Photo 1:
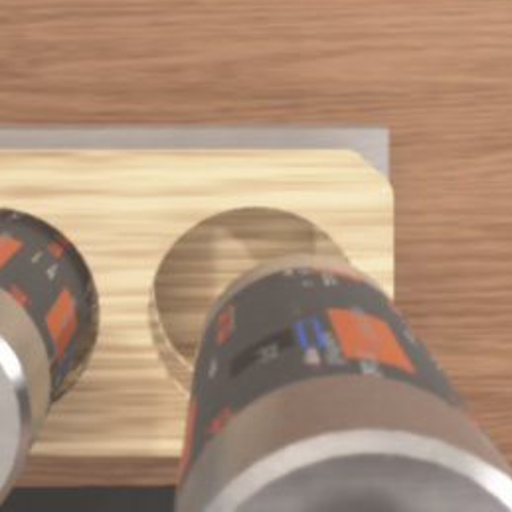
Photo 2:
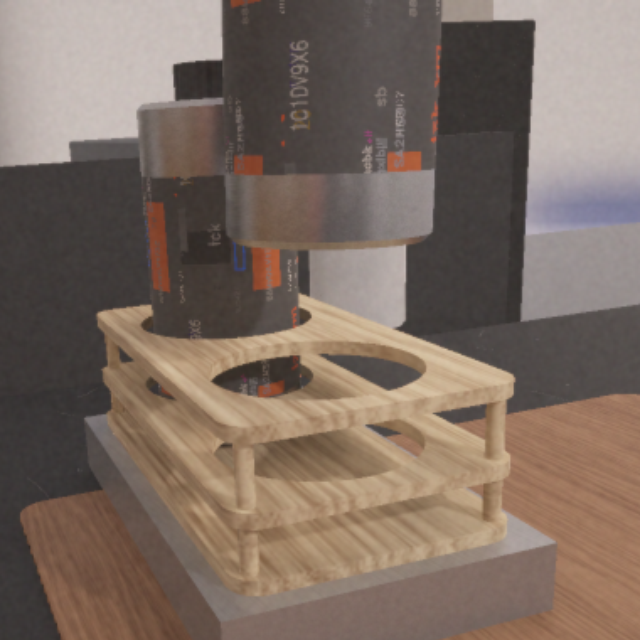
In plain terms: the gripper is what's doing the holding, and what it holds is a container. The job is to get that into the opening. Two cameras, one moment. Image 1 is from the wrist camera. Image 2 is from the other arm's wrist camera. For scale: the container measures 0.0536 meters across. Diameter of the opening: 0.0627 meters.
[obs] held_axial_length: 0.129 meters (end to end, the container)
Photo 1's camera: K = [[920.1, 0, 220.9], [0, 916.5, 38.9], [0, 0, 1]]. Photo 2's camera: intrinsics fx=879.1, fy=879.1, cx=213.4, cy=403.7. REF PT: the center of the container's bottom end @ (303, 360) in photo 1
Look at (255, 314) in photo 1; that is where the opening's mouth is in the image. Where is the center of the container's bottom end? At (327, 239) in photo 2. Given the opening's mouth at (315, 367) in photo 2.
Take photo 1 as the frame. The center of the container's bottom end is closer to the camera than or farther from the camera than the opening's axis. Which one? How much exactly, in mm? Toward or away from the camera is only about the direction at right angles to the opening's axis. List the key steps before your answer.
Photo 1: leading end at (303, 360), opening at (255, 314)
Photo 2: leading end at (327, 239), opening at (315, 367)
Let g be the gap along the axis, d the offset away from photo 1's camera, and s the offset to the right in photo 1
s ≈ 10.4 mm
In photo 1 it looks 12.5 mm out along the axis: 0.29 g + 0.96 d - 0.06 s = 12.5
In photo 2 it looks 33.6 mm out along the axis: 0.96 g - 0.16 d - 0.22 s = 33.6
Solving: g = 37.8 mm, d = 2.3 mm
So: farther, 2.3 mm
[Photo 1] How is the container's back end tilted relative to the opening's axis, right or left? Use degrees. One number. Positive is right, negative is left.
0
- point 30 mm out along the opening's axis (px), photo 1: (259, 349)
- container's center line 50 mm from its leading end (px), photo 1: (323, 440)
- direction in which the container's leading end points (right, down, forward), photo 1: [0.01, 0.04, 1.00]
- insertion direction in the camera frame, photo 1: [0.00, 0.00, 1.00]
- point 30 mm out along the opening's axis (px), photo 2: (312, 263)
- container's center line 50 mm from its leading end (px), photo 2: (329, 35)
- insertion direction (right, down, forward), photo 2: [0.06, 0.95, 0.30]
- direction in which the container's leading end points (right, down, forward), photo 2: [0.03, 0.96, 0.28]
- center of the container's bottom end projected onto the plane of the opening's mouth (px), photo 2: (330, 376)
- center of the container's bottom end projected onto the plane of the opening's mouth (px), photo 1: (292, 315)
